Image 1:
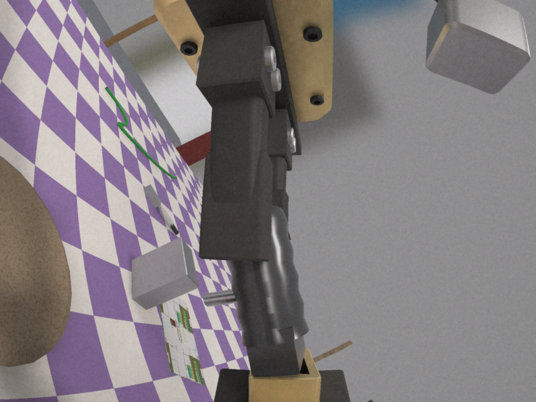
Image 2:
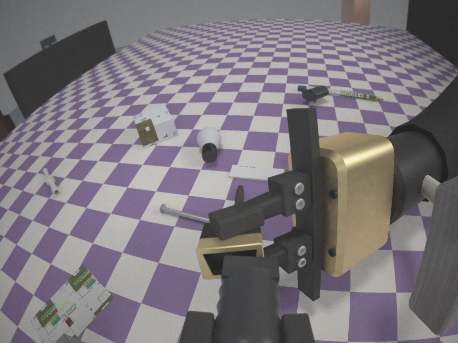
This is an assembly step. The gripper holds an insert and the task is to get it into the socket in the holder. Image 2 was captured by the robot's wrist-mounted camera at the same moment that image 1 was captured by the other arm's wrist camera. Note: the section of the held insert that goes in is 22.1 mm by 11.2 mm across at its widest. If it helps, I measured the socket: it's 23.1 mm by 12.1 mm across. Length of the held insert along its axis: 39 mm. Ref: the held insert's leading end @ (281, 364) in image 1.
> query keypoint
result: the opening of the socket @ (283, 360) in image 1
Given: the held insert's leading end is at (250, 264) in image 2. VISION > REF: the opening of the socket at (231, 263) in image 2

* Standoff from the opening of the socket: 1.5 mm
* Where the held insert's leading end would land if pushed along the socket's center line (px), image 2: (250, 262)
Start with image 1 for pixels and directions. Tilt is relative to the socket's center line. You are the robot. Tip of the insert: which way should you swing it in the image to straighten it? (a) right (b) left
b
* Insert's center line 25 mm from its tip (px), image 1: (263, 270)
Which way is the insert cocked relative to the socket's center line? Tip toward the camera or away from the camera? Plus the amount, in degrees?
Toward, 3°
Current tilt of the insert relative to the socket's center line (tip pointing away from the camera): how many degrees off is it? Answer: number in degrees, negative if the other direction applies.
-3
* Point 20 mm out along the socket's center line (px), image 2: (228, 294)
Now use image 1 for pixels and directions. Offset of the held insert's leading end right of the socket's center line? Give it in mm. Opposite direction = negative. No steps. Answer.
-0.4
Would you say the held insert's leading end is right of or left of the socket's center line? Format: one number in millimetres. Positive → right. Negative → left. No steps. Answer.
-0.4
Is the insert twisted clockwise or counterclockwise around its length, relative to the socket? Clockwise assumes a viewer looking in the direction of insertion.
Clockwise
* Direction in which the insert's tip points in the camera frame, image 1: [0.18, 0.95, -0.27]
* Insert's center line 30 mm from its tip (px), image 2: (247, 327)
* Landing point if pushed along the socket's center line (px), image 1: (281, 369)
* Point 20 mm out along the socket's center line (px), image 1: (285, 291)
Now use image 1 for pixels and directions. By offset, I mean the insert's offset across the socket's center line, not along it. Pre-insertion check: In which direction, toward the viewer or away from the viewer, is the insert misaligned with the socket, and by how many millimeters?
Toward the viewer, 8.2 mm
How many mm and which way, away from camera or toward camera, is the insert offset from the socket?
8.2 mm toward the camera.
